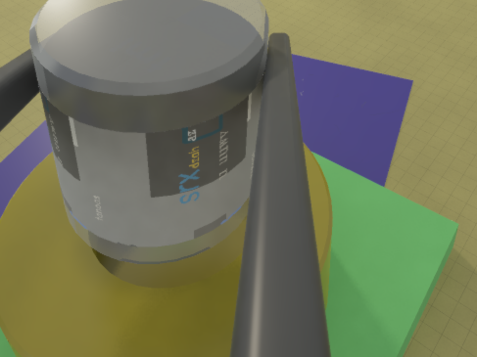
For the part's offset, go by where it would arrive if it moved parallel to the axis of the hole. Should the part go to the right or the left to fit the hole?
It should go to the right.

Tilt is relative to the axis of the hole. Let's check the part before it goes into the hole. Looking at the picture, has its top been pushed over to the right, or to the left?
Right

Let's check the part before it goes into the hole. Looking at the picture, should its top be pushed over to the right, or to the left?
Left

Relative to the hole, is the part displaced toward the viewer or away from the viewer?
Toward the viewer

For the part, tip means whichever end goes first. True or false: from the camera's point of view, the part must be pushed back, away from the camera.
True
